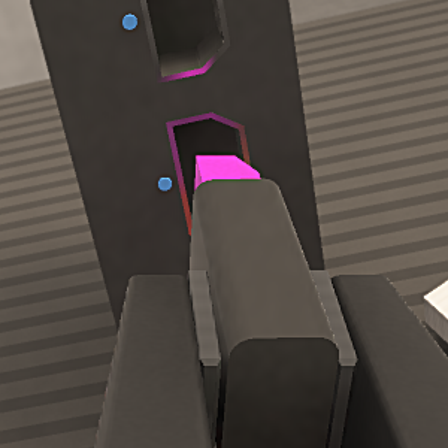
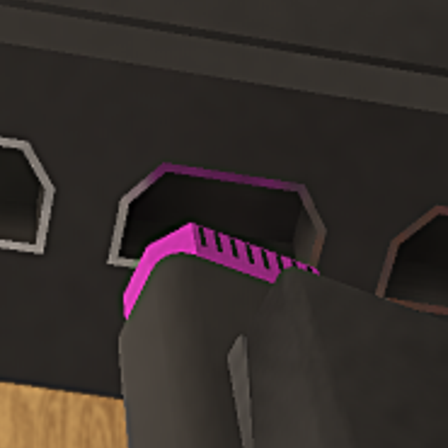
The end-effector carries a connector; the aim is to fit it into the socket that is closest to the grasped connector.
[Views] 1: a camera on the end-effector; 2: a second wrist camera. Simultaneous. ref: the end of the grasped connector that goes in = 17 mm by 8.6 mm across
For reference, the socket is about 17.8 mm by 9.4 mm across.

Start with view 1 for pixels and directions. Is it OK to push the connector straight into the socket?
No. Roll the connector 13° anticlockwise, as seen from its tail end. Then push it straight in.
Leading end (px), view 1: [224, 209]
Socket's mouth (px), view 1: [214, 172]
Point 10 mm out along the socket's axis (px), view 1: [222, 204]
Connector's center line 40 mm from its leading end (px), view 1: [272, 394]
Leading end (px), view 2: [232, 285]
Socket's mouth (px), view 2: [221, 226]
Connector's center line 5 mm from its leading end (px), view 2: [238, 314]
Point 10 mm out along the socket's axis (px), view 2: [230, 277]
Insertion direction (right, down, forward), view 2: [0.01, -0.50, 0.86]
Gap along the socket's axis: 11.5 mm
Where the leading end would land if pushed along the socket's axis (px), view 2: [221, 227]
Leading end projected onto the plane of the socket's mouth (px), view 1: [214, 173]
